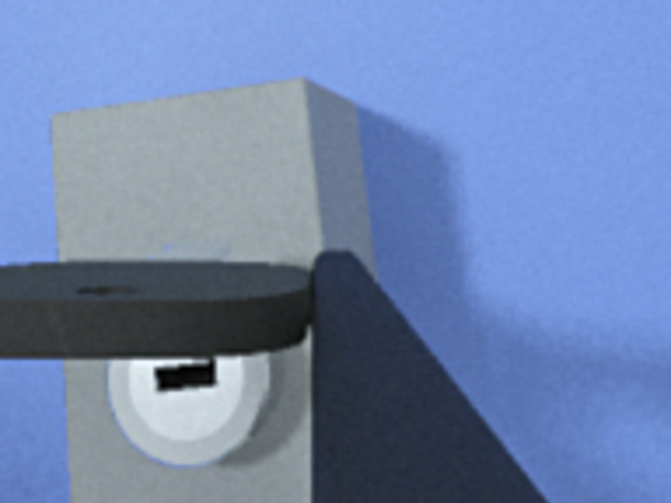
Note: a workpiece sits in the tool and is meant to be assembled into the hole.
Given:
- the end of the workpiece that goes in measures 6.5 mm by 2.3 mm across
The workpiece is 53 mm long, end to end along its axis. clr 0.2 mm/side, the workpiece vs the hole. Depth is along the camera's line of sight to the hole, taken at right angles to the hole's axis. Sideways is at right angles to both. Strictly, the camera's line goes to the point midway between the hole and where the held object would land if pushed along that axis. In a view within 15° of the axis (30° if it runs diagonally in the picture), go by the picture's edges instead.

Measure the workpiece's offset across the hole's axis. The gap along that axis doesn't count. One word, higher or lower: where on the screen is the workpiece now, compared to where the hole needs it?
higher
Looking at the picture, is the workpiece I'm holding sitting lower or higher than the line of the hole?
higher
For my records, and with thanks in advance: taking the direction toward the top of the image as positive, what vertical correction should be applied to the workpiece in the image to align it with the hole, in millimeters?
-11 mm
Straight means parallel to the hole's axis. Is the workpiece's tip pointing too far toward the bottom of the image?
No
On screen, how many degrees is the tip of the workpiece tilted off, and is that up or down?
5°, up
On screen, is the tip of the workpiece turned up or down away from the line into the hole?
up
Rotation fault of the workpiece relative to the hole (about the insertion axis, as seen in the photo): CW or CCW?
CW
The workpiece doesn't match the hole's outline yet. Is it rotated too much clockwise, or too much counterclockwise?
It's rotated too much clockwise.
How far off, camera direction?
7 mm too close to the camera.
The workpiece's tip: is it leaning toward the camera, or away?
away
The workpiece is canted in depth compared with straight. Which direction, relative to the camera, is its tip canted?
Away from the camera
